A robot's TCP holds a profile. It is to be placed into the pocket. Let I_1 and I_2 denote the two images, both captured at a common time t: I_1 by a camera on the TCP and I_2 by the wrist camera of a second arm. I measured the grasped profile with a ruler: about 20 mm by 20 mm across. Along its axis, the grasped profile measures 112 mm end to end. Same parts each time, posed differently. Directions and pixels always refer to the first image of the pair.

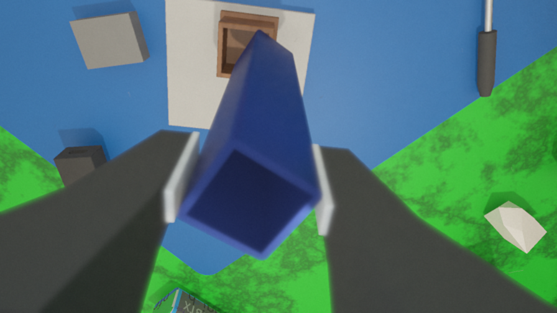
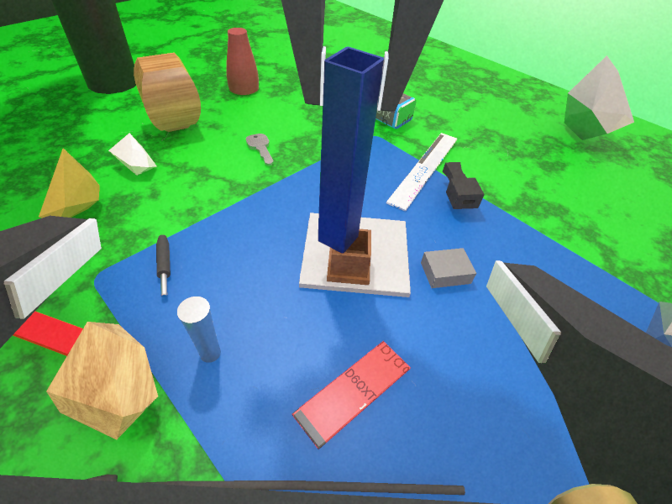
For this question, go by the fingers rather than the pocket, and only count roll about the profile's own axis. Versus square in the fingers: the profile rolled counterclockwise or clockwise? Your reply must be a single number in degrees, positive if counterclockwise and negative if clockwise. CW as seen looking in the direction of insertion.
-28.7
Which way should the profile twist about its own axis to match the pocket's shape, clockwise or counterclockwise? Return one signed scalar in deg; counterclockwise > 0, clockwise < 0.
28.7
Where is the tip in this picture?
(264,59)
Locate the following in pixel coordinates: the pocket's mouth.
(244,53)
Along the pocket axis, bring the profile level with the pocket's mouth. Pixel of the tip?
(264,59)
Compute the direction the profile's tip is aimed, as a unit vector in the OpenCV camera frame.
[-0.02, -0.47, 0.88]
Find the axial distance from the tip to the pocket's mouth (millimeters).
0.1 mm

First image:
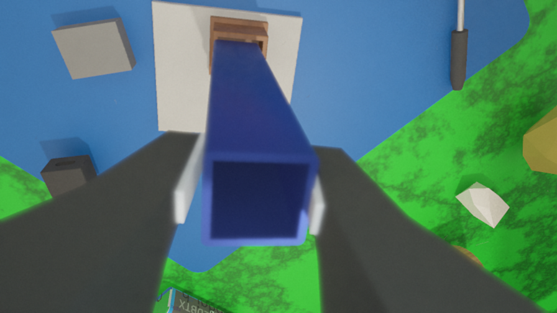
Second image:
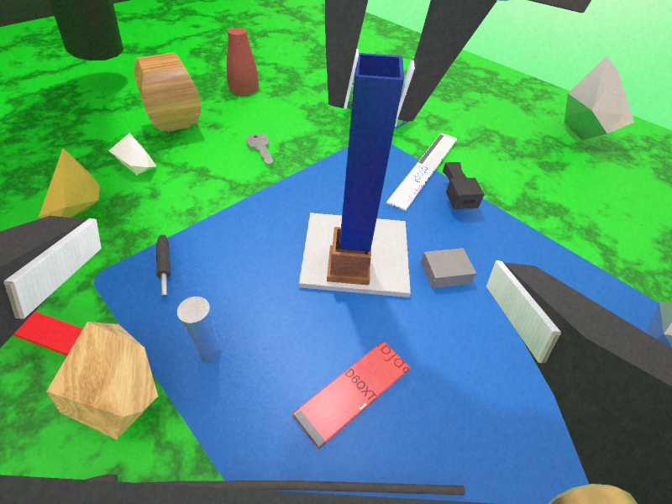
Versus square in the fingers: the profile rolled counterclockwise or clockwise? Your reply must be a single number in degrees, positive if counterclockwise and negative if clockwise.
0.4
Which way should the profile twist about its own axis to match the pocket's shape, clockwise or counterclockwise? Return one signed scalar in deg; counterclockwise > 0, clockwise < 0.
0.0
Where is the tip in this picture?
(235,63)
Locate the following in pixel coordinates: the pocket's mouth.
(239,61)
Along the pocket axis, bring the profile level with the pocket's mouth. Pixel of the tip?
(235,62)
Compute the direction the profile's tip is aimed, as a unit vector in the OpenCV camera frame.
[-0.15, -0.45, 0.88]
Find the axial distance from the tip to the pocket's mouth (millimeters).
2.2 mm

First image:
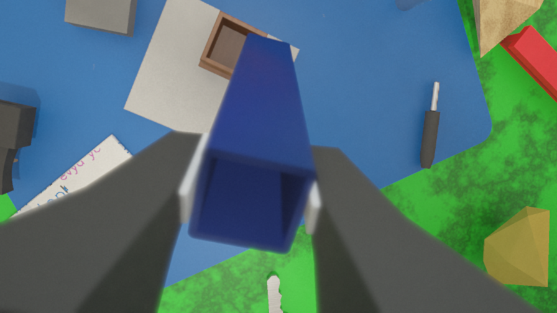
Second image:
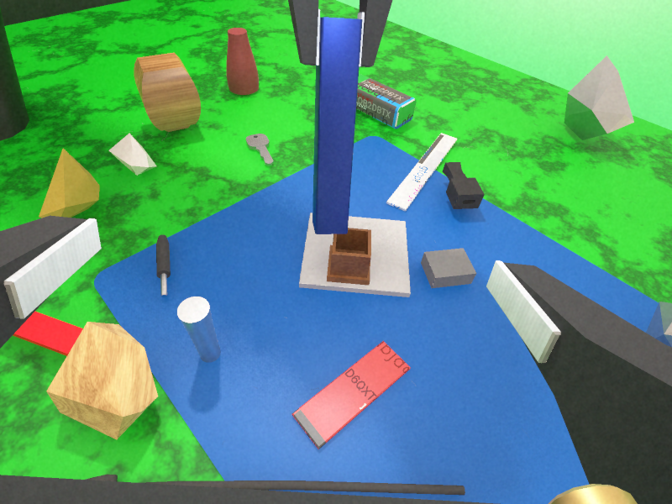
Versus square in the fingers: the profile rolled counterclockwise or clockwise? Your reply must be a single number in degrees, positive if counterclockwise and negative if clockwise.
-7.5
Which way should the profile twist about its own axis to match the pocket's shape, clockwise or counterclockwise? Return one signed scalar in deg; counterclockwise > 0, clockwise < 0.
-11.2
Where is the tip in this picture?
(264,59)
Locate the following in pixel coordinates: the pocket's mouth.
(234,46)
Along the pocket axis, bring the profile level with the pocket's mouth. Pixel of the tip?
(262,62)
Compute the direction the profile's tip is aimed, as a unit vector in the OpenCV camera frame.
[-0.02, -0.47, 0.88]
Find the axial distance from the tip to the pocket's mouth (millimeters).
10.0 mm

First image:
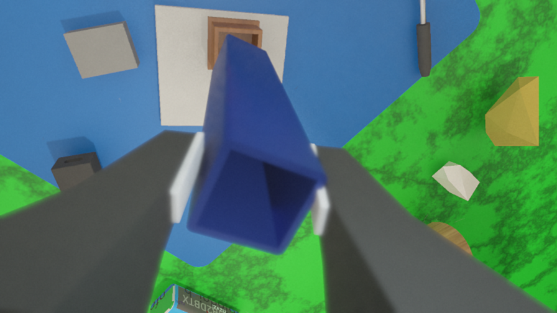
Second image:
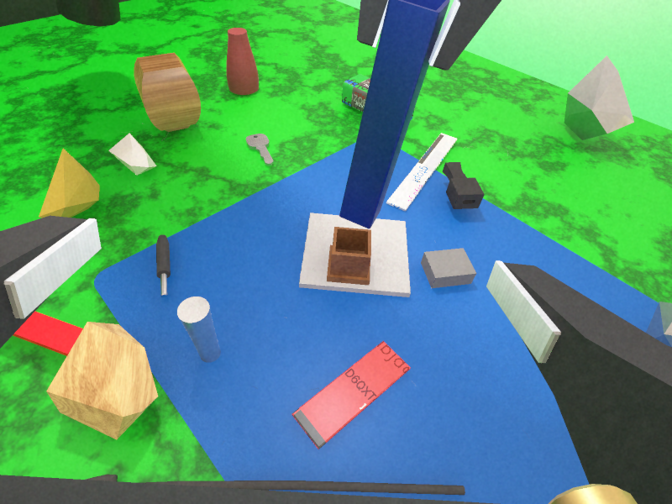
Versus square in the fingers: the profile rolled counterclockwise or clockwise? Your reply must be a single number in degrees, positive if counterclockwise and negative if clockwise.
-18.7
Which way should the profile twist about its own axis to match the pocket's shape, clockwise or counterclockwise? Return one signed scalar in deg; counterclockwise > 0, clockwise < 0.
20.0
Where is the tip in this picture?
(239,62)
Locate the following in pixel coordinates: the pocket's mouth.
(237,53)
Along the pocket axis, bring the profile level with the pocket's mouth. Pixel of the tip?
(233,51)
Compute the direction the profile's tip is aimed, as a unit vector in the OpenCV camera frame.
[-0.13, -0.46, 0.88]
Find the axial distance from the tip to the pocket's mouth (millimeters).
25.7 mm

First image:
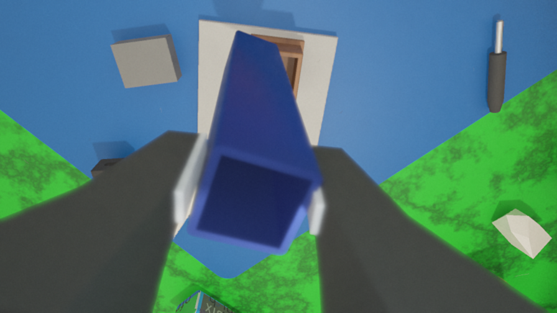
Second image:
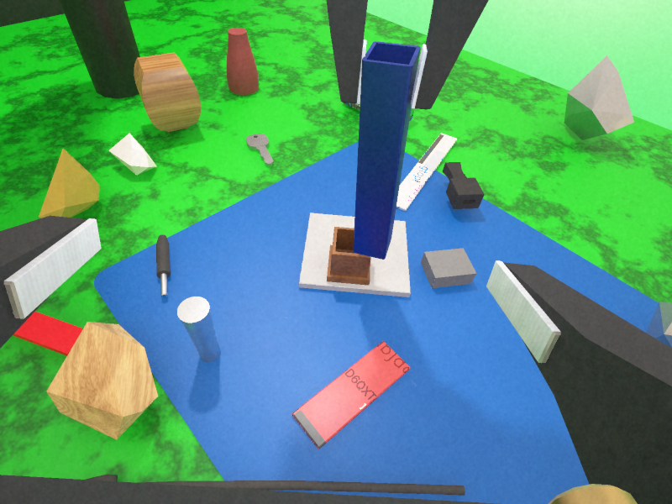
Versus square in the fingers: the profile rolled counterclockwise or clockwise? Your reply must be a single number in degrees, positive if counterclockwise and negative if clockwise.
-13.8
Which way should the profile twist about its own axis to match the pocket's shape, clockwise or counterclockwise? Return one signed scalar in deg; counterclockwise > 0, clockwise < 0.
13.8
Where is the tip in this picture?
(250,58)
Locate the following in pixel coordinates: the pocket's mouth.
(274,76)
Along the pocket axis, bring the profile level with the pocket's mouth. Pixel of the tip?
(251,54)
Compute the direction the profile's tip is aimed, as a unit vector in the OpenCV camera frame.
[-0.08, -0.48, 0.87]
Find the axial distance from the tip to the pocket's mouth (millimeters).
8.5 mm
